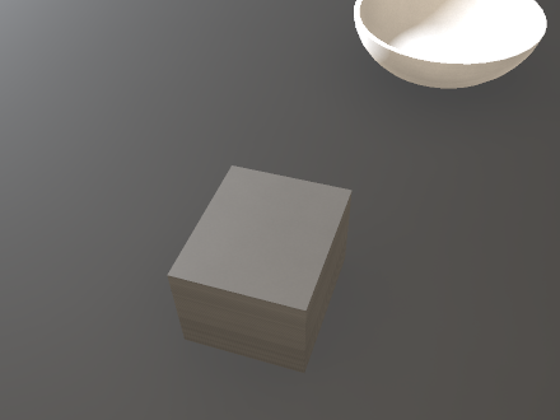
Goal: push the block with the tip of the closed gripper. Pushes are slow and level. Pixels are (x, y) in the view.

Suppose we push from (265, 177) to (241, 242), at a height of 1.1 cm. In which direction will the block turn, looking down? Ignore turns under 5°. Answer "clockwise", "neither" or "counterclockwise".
counterclockwise
